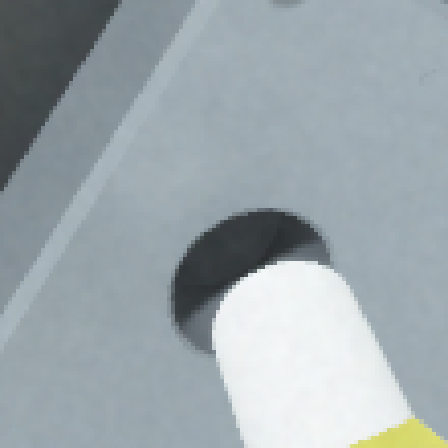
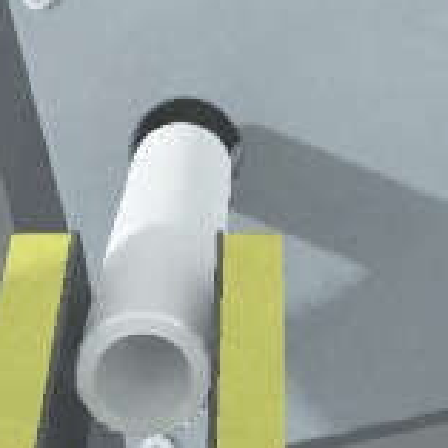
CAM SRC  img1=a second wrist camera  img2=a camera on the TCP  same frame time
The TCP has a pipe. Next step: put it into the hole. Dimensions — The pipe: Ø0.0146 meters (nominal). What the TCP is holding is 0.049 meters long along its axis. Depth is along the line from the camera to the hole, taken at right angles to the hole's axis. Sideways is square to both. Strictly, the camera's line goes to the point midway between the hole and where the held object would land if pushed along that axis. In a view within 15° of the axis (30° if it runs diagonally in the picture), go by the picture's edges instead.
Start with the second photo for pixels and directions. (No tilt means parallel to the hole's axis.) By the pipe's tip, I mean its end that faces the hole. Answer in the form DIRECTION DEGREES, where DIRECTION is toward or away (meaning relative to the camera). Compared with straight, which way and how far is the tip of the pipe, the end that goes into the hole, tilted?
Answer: toward 6
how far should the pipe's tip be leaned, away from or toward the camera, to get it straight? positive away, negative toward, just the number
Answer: +6°
